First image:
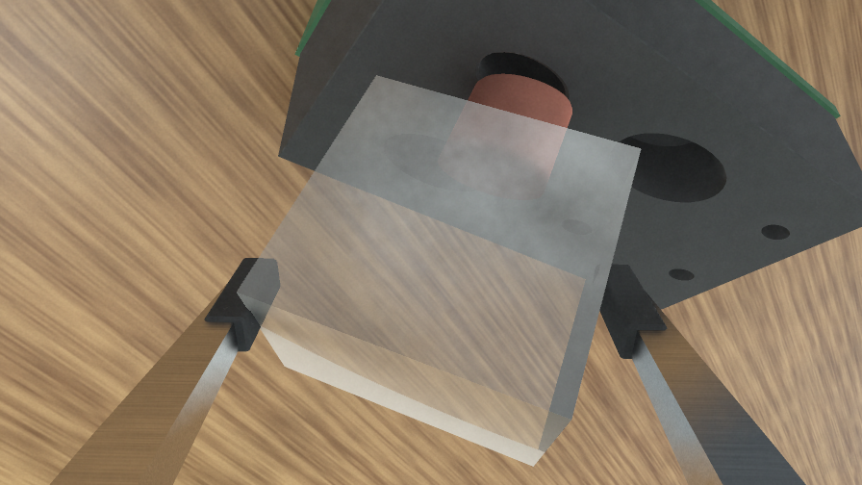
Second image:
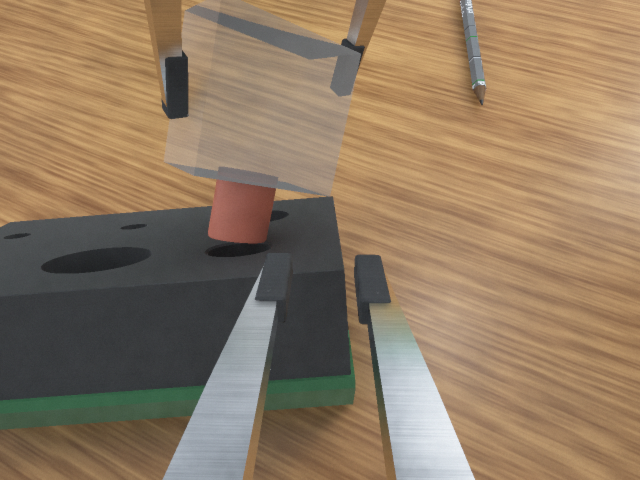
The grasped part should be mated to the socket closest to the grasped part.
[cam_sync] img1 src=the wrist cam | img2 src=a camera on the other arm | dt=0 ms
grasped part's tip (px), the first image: (524, 96)
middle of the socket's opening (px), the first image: (523, 85)
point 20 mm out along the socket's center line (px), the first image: (529, 145)
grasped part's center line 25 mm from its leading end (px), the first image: (492, 170)
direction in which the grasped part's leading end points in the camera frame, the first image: [0.37, -0.79, 0.49]
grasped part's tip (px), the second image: (237, 238)
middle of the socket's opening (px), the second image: (238, 248)
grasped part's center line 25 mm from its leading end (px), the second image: (248, 177)
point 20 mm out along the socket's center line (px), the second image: (230, 201)
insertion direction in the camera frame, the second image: [0.08, 0.92, 0.39]
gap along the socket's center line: 4.3 mm
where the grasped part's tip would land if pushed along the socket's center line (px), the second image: (239, 248)
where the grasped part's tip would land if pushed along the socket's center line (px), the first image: (523, 84)
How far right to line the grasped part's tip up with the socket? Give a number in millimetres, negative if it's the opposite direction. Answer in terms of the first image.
0.1
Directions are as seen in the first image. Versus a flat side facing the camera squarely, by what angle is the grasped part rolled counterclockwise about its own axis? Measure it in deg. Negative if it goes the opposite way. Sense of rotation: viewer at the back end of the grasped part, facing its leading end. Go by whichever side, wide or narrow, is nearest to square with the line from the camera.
10
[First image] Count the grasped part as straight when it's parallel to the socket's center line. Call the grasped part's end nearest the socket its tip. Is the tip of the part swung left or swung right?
It's swung right.
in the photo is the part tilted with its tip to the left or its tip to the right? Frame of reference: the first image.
right
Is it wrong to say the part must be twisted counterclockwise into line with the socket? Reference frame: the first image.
Yes
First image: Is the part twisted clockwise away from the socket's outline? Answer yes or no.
No
